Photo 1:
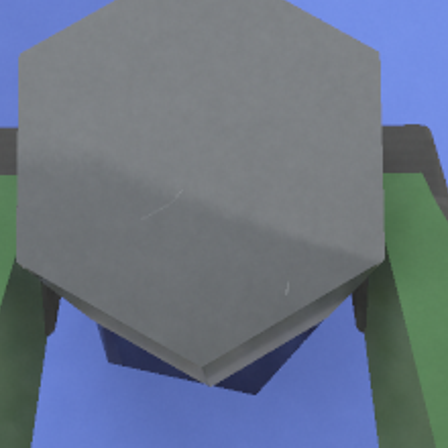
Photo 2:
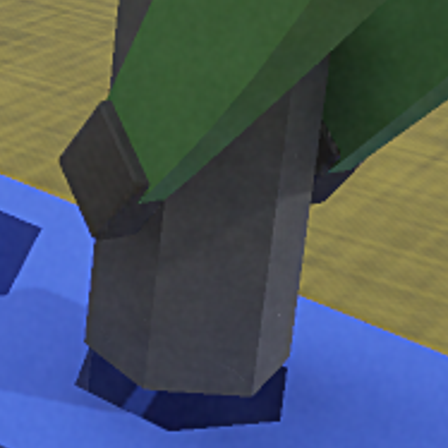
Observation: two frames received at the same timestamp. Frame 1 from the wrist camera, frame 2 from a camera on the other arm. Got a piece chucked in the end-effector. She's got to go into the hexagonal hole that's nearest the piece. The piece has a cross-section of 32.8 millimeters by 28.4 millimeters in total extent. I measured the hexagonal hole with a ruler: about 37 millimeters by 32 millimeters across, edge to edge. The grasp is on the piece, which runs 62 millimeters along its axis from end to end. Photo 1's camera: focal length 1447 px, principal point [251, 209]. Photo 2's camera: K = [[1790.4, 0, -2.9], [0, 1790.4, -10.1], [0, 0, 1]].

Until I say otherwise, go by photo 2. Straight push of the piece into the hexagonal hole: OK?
Not yet. Roll the piece 17 degrees counterclockwise, as seen from its rear end. Then slide it straight in.
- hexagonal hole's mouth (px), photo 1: [210, 252]
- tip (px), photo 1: [209, 250]
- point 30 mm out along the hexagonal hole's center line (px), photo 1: [207, 218]
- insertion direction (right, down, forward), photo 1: [-0.02, 0.15, 0.99]
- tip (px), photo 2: [187, 349]
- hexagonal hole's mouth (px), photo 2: [183, 376]
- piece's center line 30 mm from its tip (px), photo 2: [207, 172]
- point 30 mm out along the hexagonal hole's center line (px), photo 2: [203, 201]
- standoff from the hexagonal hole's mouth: 4.9 mm
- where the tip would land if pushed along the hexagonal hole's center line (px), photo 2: [183, 377]
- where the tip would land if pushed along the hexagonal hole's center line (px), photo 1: [209, 254]
